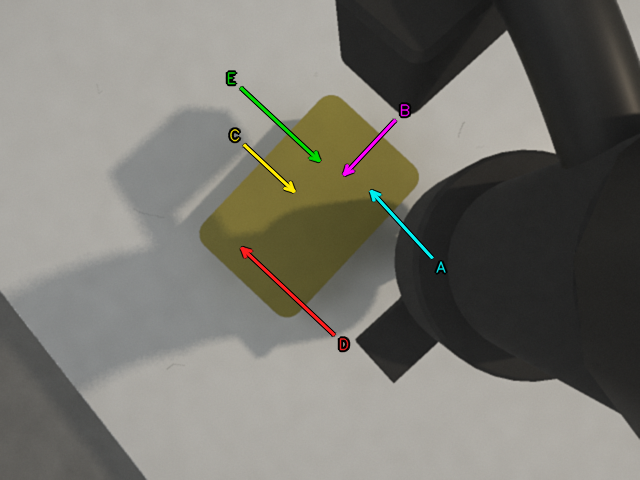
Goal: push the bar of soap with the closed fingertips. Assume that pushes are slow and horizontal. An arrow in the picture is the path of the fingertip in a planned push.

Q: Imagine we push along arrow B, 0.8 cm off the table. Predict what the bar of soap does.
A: It slides along with almost no turn.

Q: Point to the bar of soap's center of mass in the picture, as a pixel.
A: (310, 208)
